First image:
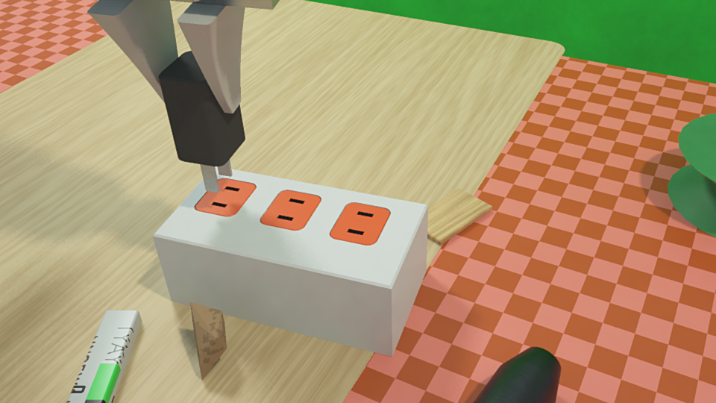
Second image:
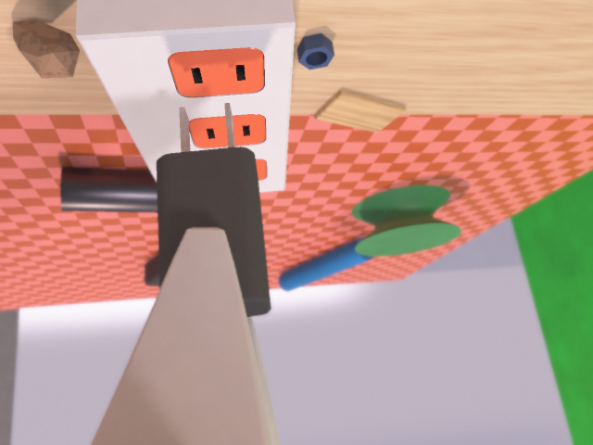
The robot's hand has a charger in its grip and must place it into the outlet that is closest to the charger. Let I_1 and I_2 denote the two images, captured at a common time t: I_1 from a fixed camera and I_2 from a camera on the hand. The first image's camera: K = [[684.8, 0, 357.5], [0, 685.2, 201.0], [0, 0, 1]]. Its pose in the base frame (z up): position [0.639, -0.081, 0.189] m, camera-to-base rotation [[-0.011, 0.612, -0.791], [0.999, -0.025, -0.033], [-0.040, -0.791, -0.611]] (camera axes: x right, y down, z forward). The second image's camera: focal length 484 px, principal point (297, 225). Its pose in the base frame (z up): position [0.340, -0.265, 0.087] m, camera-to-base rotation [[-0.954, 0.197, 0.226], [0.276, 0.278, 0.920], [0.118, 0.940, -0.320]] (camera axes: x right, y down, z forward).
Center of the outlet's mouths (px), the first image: (225, 196)
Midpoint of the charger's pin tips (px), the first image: (219, 183)
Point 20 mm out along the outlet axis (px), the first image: (218, 161)
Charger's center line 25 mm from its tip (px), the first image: (210, 136)
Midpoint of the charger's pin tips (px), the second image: (206, 110)
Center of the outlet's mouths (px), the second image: (218, 74)
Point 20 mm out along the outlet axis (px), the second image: (223, 134)
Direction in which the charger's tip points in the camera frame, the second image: [-0.12, -0.94, 0.32]
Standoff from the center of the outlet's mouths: 11.1 mm
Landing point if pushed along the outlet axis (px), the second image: (204, 77)
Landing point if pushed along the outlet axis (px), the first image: (223, 202)

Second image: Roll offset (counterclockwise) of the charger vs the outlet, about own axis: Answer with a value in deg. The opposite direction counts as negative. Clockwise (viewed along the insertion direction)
1.8

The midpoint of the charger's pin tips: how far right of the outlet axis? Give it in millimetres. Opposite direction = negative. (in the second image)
-4.4

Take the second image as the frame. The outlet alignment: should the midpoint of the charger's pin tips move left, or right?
Right

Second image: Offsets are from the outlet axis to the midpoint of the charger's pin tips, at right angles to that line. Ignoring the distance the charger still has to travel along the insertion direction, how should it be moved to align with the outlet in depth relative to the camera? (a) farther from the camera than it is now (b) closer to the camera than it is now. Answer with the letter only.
b

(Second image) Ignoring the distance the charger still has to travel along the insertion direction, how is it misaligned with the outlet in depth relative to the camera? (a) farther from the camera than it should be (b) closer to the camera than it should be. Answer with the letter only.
a
